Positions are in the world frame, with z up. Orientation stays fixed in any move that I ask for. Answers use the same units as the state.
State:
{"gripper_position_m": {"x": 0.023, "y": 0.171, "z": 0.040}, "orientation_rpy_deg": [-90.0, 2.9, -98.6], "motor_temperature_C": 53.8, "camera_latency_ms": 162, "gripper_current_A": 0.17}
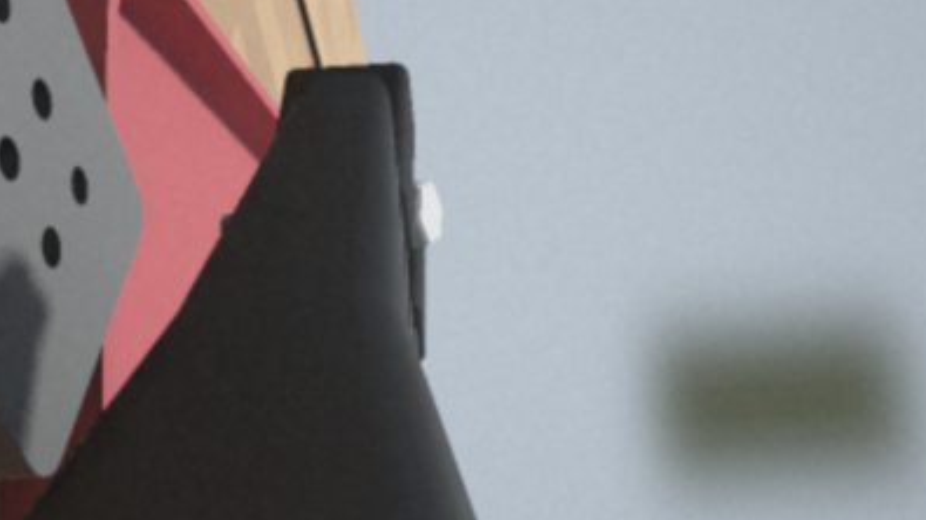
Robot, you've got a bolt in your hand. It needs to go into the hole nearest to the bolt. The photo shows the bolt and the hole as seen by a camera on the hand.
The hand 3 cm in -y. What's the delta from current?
{"x": 0.000, "y": -0.030, "z": 0.000}
